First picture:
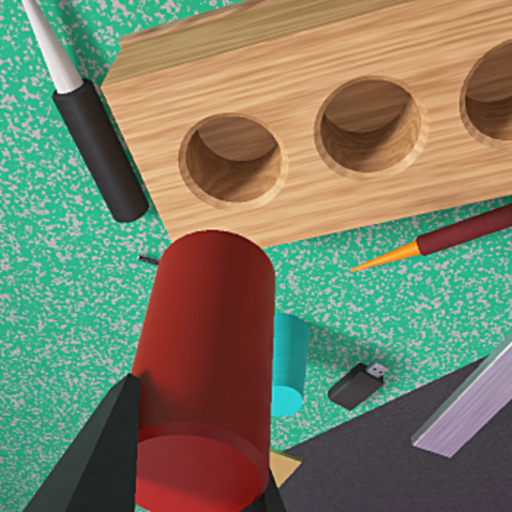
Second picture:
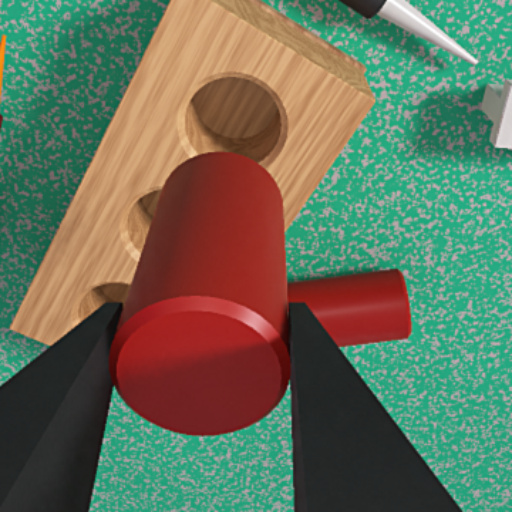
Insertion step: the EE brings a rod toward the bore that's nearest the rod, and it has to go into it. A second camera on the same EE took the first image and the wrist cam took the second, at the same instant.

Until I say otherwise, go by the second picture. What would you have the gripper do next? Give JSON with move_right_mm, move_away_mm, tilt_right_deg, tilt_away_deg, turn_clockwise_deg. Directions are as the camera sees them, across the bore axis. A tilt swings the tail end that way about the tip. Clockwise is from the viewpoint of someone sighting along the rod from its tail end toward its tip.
{"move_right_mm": 0.0, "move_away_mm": 0.3, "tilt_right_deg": 0, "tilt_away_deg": 0, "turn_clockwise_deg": 0}
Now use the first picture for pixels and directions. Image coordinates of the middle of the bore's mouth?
(233, 164)
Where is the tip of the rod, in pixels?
(217, 274)
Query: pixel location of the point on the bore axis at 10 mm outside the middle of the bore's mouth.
(231, 181)
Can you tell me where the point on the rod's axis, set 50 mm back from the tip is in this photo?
(193, 445)
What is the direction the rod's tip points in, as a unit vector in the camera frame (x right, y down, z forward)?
[0.02, -0.65, 0.76]
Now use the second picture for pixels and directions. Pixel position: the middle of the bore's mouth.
(232, 127)
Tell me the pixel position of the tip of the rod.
(222, 206)
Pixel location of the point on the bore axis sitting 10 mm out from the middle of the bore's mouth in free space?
(231, 139)
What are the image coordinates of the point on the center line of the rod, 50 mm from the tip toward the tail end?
(203, 346)
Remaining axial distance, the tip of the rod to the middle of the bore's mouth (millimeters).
52.8 mm
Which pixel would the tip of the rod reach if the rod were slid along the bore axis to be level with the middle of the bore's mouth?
(232, 126)
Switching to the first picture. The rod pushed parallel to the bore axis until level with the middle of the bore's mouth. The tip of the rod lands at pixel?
(232, 165)
